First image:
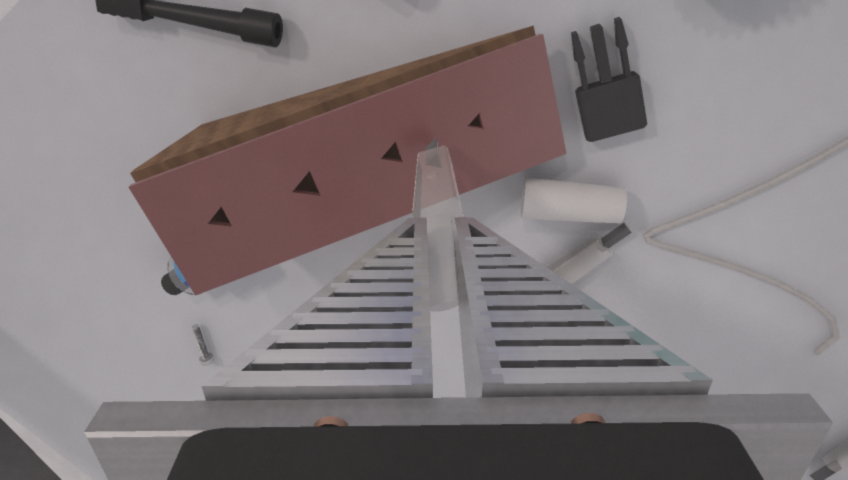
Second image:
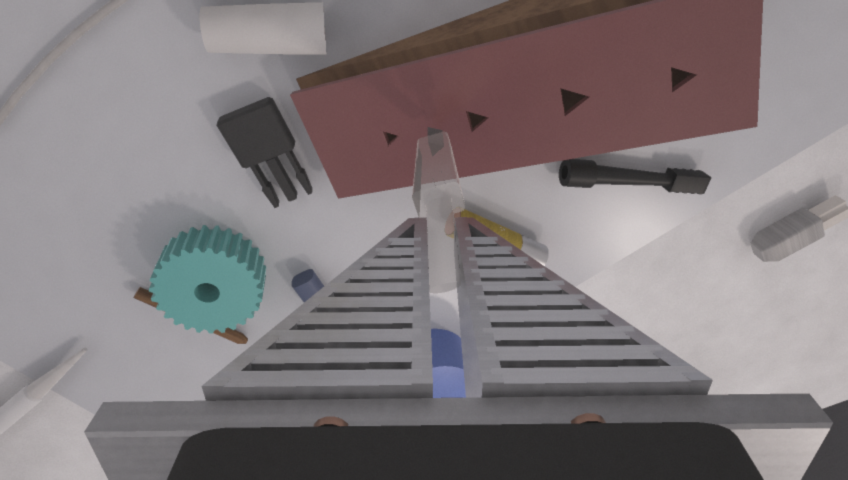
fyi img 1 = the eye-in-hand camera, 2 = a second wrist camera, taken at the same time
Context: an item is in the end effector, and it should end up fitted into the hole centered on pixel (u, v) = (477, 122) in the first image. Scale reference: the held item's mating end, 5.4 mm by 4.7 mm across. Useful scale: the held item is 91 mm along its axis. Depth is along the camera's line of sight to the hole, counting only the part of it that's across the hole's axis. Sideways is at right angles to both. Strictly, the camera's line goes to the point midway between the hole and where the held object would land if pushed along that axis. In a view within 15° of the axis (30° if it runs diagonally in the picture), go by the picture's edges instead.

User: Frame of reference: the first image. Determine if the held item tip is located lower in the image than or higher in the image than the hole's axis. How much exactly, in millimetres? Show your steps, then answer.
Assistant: Tip at x=433, y=145, hole at x=477, y=122
Gap along the axis ≈ 4.6 mm
Pushed straight in, it lands at x=430, y=142
Its miss has a component of 17.2 px down in the image
Scale that way ≈ 2.72 px/mm
Offset = 17.2 / 2.72 = 6.3 mm
Answer: lower, 6.3 mm

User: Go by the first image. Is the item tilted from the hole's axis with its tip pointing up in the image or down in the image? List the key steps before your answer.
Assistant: Tip at x=433, y=145
50 mm back along its center line: x=438, y=212
If it were straight, that would be at x=474, y=191
The difference has a component of 20.3 px down in the image
At about 3.41 px/mm, that's 20.3 / 3.41 = 6.0 mm
Its back end leans asin(6.0 / 50) = 7° that way, so its tip points up in the image
Answer: up

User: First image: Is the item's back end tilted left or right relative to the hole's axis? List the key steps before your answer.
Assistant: Tip at x=433, y=145
50 mm back along its center line: x=438, y=212
If it were straight, that would be at x=474, y=191
The difference has a component of 34.6 px left
At about 3.52 px/mm, that's 34.6 / 3.52 = 9.8 mm
Its back end leans asin(9.8 / 50) = 11° that way, so its tip points right
Answer: left

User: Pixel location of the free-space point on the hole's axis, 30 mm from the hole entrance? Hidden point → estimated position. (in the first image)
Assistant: x=505, y=143

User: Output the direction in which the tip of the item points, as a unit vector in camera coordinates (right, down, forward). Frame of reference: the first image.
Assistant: [-0.01, -0.52, 0.85]

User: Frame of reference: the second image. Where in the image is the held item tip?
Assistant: x=433, y=132

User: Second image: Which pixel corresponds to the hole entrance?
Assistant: x=389, y=138

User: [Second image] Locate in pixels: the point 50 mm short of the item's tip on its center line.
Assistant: x=438, y=196

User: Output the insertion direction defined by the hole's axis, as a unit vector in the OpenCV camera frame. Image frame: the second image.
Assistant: [0.19, -0.61, 0.77]

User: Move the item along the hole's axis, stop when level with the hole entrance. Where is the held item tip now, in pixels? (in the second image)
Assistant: x=435, y=126

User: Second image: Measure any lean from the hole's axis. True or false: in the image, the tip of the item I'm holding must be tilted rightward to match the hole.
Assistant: True

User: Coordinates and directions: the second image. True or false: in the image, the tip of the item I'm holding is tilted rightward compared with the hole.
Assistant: False

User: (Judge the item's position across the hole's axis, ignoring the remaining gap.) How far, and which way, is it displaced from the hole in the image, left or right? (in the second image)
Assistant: 13.6 mm right
